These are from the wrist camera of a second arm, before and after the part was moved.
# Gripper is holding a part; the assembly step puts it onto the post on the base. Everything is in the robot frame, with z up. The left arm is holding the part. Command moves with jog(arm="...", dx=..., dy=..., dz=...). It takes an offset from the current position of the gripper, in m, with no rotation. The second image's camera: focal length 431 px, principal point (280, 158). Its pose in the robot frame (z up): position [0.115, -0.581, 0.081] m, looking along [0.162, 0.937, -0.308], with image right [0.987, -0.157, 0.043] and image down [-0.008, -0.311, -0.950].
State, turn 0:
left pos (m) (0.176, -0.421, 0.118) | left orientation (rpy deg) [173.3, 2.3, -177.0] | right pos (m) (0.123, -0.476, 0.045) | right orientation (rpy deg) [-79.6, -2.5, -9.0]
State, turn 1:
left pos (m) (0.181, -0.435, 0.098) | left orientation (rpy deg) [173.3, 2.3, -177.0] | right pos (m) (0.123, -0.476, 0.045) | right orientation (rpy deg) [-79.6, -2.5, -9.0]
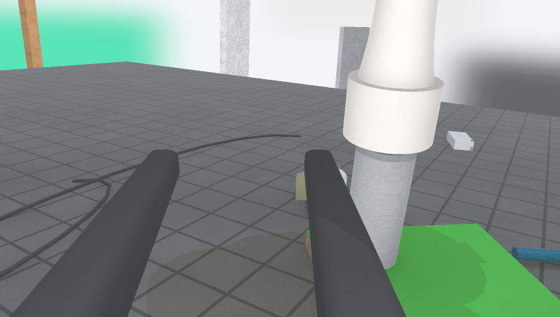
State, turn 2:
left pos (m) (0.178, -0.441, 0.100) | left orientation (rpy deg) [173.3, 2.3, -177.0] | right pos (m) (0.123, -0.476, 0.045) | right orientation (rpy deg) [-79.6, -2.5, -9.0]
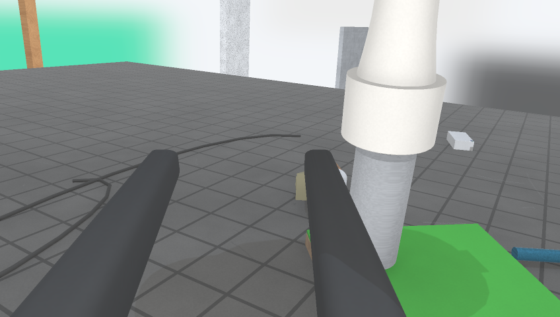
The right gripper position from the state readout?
(0.123, -0.476, 0.045)
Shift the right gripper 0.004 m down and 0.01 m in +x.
jog(arm="right", dx=0.010, dy=0.000, dz=-0.004)
